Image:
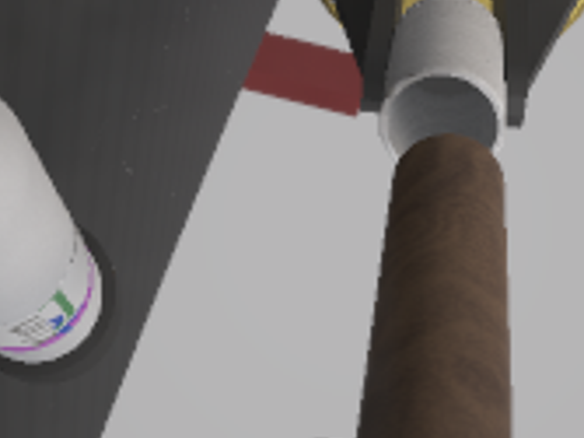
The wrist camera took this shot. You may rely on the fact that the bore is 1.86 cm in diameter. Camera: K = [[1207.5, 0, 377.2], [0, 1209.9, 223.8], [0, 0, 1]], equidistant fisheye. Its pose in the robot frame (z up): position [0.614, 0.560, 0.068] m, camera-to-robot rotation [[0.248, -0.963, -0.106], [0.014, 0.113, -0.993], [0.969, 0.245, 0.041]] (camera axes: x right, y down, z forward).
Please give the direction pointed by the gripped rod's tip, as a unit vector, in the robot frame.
[0.39, -0.92, -0.01]

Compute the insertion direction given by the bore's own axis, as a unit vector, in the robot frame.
[0.42, -0.91, -0.02]

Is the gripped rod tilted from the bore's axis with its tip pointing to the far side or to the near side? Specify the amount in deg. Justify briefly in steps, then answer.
Tip at (448, 184)
50 mm back along its center line: (437, 388)
If it were straight, that would be at (436, 398)
The difference has a component of 9.4 px to the near side
At about 6.91 px/mm, that's 9.4 / 6.91 = 1.4 mm
Its back end leans asin(1.4 / 50) = 2° that way, so its tip points to the far side
Final answer: far side, 2 deg

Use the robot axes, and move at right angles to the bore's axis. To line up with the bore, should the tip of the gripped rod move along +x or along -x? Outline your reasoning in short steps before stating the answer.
Move right ≈ -1.5 mm, along [0.19, 0.07, 0.98]
Move to the far side ≈ 1.7 mm, along [-0.89, -0.41, 0.21]
x: -1.5 × 0.19 + 1.7 × -0.89 = -1.8 mm
Final answer: -x
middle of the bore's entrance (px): (442, 126)
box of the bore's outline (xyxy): [386, 75, 498, 175]
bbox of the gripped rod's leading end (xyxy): [392, 133, 504, 233]
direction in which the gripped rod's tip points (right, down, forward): [0.07, -0.49, 0.87]
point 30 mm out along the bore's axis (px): (436, 218)
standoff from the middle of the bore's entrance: 22.8 mm
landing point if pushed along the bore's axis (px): (451, 117)
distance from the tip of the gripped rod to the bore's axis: 2.2 mm
